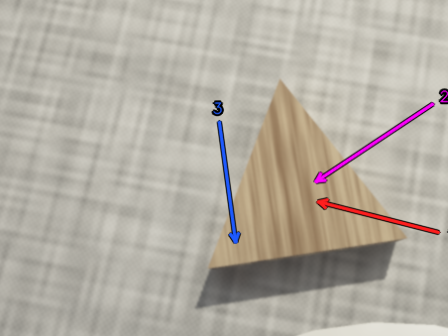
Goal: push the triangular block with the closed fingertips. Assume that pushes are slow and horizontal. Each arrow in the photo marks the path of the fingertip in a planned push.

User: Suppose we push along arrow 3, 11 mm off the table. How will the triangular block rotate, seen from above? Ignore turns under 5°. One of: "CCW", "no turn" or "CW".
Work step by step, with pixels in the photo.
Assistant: The push goes from (219, 122) to (235, 241).
In the photo, it goes mostly down.
The center of mass is at (297, 196).
The push's line passes left of the center of mass.
Pushing down, left of the center of mass, turns it counterclockwise.
Answer: CCW
